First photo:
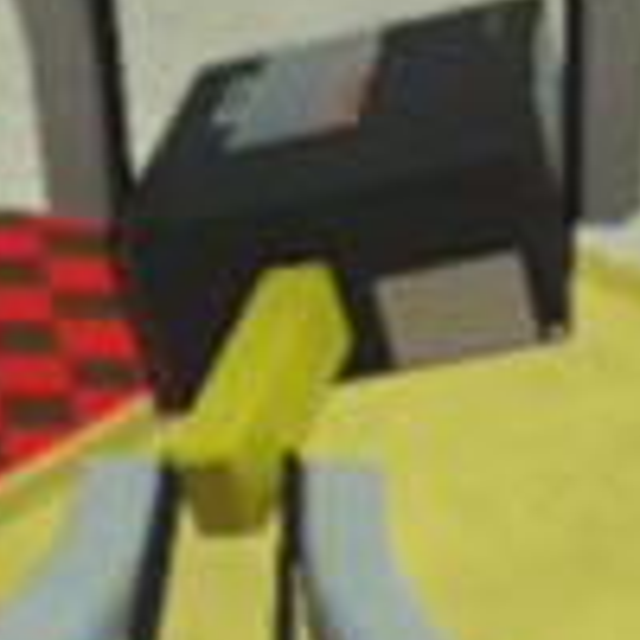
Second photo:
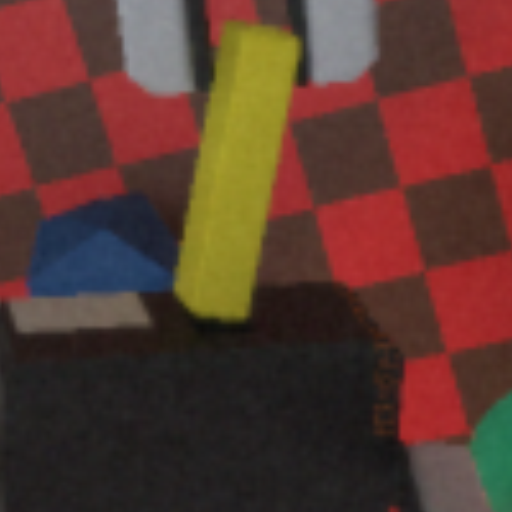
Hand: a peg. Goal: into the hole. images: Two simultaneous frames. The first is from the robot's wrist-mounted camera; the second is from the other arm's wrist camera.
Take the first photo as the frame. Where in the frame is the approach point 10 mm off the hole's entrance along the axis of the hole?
(287, 354)

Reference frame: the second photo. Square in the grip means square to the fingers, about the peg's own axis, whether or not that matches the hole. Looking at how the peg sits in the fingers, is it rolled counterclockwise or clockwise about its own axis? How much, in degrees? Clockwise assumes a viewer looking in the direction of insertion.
18.6° counterclockwise

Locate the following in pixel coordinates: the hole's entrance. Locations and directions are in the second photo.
(217, 315)

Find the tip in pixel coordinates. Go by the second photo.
(208, 309)

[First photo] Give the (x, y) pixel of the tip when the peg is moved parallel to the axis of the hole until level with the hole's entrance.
(312, 299)

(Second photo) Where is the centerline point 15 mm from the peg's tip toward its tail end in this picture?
(237, 159)

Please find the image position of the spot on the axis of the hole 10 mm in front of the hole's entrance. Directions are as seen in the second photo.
(220, 221)

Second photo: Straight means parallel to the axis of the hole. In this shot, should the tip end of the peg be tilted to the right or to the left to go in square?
It should be tilted to the right.

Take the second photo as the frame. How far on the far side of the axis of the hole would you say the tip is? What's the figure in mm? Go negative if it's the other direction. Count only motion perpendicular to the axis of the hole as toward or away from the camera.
-0.8

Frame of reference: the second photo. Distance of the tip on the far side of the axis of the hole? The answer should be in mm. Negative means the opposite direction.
-0.8

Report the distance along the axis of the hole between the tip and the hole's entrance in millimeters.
1.1 mm

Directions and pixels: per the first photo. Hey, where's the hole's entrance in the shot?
(302, 307)

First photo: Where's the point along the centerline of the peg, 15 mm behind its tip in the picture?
(261, 403)

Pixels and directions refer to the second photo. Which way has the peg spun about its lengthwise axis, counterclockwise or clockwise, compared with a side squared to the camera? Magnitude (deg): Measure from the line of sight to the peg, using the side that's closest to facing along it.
Can't tell exactly from this view: somewhere between 3.0° clockwise and 26.0° counterclockwise. A closer look or another angle would help.

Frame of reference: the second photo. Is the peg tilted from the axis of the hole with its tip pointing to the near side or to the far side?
Near side

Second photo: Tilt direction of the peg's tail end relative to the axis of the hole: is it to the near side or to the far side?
Far side

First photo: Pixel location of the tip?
(310, 304)

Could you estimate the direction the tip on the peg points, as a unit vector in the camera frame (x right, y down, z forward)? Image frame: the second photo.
[-0.19, 0.95, 0.23]

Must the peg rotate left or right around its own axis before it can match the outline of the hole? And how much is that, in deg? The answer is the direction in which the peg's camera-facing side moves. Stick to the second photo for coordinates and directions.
0.1° right

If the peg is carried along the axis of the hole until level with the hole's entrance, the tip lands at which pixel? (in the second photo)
(208, 318)

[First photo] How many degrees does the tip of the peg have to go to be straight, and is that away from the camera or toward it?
12.8°, away from the camera

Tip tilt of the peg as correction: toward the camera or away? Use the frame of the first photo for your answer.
As correction, the tip should be tilted 12.8° away from the camera.
